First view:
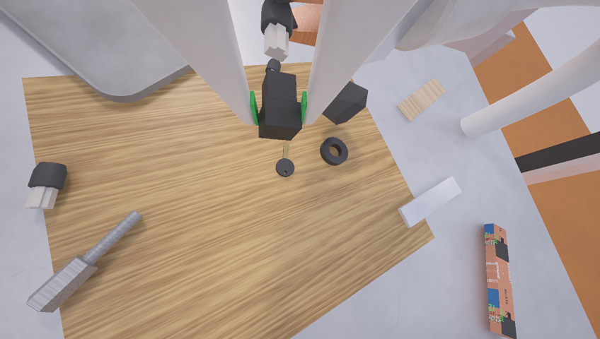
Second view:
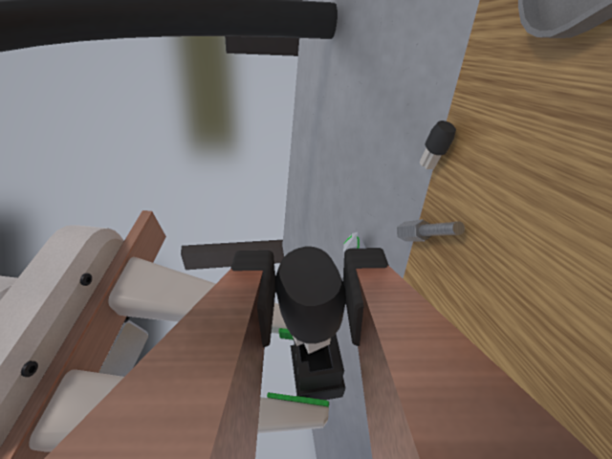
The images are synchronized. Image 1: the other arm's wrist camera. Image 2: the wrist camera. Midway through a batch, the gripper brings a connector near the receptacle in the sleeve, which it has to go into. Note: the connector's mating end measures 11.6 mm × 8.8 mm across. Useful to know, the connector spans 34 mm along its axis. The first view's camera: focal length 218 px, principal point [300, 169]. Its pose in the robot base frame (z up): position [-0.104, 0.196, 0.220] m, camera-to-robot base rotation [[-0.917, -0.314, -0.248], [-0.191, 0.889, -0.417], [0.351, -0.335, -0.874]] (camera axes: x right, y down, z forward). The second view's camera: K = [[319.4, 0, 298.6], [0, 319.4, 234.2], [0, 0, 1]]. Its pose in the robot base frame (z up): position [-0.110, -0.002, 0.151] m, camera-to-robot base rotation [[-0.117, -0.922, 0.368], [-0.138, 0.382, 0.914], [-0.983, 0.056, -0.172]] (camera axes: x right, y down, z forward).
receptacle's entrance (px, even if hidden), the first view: [278, 80]
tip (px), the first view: [276, 55]
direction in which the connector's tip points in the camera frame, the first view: [0.00, 0.98, -0.21]
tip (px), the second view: [310, 330]
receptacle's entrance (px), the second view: [317, 350]
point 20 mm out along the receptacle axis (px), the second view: [318, 326]
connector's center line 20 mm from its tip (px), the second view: [310, 301]
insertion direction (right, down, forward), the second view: [0.03, 0.62, 0.78]
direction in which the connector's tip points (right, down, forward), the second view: [0.04, 0.59, 0.80]
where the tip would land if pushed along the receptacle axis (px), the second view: [310, 347]
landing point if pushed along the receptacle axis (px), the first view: [276, 77]
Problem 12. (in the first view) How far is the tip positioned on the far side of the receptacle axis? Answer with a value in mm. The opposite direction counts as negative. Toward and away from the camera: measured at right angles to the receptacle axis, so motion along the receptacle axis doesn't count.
-2.3
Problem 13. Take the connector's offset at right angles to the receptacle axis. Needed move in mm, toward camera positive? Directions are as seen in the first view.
-2.3 mm
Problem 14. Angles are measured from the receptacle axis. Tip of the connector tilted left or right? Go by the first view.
Left
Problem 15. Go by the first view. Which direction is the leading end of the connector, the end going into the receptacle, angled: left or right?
left
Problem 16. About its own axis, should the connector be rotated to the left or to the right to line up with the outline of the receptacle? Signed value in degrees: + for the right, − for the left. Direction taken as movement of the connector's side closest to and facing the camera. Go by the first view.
-15
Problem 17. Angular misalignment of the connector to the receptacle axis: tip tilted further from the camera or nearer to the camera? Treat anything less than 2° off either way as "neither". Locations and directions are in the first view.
neither
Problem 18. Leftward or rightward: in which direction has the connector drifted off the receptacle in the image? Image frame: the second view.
Leftward
